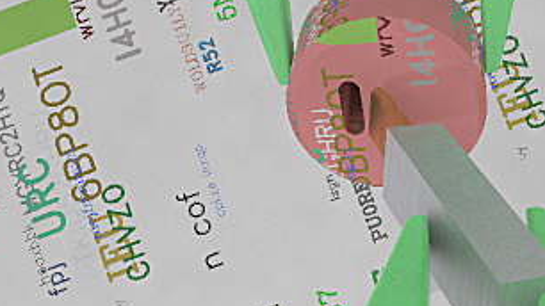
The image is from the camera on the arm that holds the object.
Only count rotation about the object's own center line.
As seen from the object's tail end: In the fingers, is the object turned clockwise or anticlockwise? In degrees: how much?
Clockwise, 10°
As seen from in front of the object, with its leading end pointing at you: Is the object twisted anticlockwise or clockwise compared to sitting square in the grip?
Anticlockwise
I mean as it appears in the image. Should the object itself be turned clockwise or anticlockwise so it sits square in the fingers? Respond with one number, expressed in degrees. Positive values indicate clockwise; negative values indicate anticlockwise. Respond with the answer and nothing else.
-10
